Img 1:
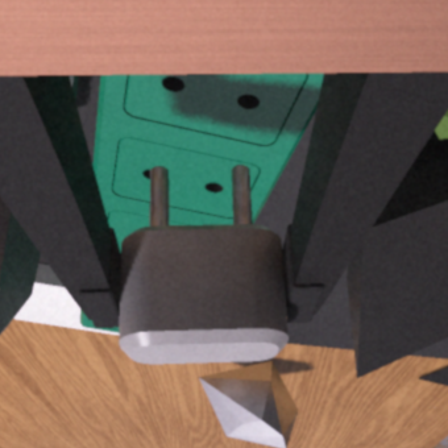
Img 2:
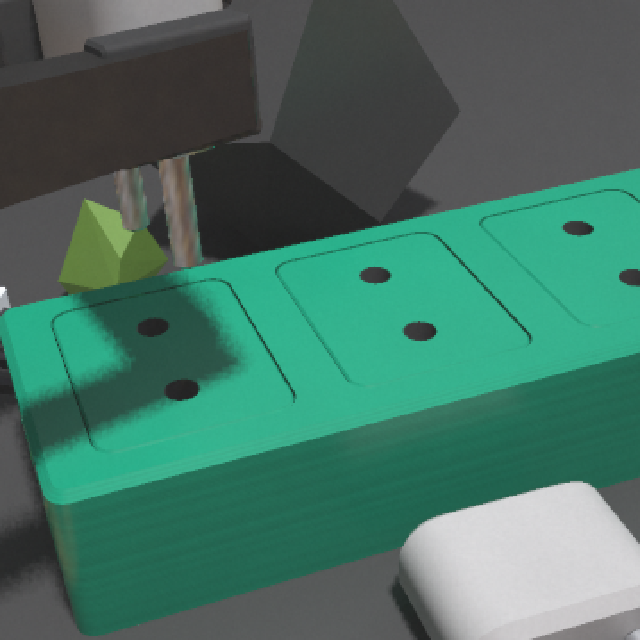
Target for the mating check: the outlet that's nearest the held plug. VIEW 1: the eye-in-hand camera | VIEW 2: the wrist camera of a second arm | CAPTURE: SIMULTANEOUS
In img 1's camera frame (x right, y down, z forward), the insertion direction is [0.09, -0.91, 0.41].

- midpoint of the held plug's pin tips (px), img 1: (200, 169)
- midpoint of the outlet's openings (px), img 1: (211, 93)
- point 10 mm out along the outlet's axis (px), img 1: (206, 126)
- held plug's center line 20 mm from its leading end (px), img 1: (201, 245)
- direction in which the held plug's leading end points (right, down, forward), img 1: [-0.04, -0.93, 0.38]
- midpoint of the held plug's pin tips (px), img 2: (161, 245)
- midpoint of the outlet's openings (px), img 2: (166, 357)
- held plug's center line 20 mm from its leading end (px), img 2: (141, 118)
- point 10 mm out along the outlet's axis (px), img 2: (160, 307)
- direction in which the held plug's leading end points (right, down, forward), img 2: [0.09, 0.84, 0.53]
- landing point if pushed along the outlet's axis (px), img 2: (175, 355)
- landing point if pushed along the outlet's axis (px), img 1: (209, 96)

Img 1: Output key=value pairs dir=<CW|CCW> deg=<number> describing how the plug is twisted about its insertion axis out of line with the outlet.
dir=CCW deg=11.5

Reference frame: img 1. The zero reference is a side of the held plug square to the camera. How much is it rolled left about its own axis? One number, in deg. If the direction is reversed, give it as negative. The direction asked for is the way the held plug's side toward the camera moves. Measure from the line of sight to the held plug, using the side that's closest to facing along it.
0.0

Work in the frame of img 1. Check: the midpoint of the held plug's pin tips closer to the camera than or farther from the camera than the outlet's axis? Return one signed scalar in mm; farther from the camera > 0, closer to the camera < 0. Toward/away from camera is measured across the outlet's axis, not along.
+1.5

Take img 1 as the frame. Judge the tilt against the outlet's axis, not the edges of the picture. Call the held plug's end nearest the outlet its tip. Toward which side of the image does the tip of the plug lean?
Left

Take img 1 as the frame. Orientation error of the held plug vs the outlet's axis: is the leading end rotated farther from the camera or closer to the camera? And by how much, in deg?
0.9° closer

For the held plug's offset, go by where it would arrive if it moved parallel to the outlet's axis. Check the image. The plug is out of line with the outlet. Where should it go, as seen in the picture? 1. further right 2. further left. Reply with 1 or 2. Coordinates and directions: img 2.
2

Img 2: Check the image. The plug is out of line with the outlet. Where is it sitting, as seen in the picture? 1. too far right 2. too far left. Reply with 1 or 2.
1
